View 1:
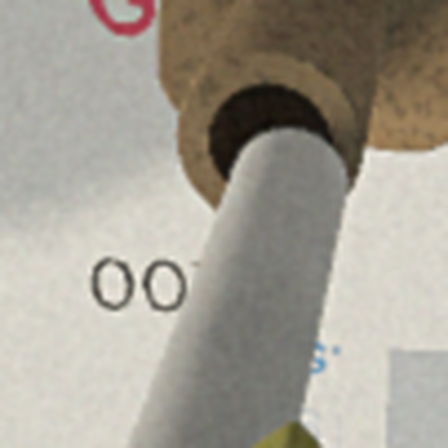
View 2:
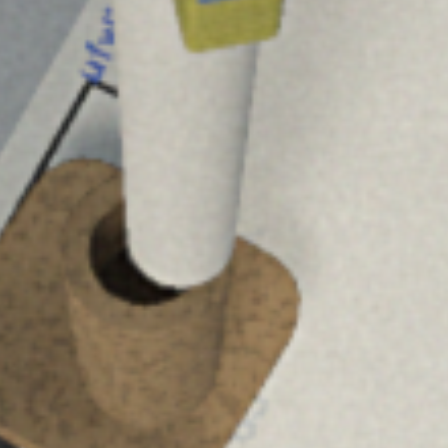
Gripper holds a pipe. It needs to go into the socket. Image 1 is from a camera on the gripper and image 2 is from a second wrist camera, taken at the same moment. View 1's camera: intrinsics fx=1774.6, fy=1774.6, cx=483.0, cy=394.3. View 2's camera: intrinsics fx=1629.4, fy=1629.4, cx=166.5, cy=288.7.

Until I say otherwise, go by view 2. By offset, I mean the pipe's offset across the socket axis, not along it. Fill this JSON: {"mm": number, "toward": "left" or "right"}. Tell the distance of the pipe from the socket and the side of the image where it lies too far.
{"mm": 4.8, "toward": "right"}
